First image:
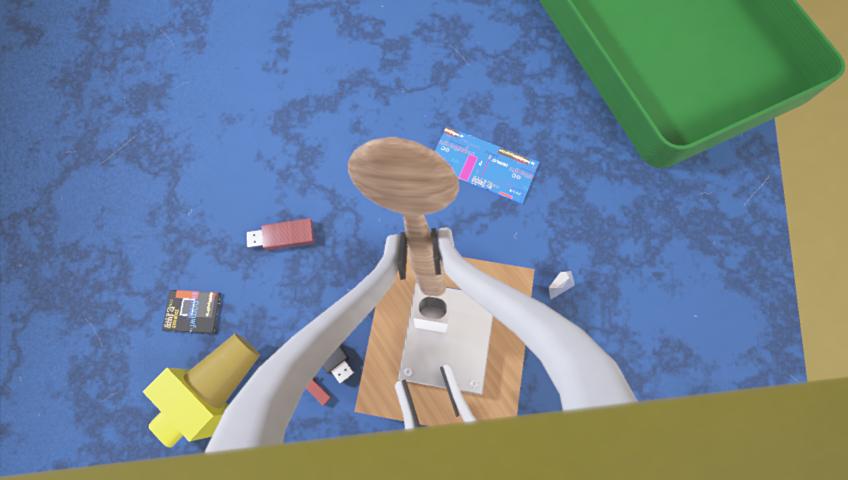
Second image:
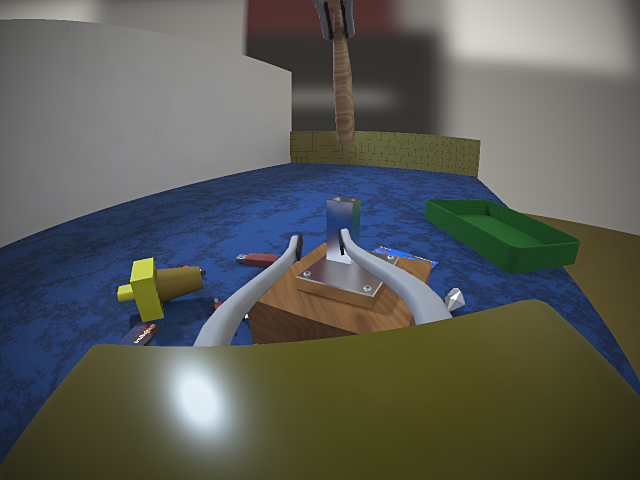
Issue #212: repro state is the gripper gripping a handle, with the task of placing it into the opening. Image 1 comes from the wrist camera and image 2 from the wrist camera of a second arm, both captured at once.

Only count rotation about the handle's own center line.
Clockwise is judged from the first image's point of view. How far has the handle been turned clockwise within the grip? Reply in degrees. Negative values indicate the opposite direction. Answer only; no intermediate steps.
13
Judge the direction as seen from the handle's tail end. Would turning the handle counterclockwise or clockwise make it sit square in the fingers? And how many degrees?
Counterclockwise, 13°
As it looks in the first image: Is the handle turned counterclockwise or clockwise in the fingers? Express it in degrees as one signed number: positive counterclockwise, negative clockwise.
-13
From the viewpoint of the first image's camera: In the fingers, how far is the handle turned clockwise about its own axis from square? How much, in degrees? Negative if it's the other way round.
13
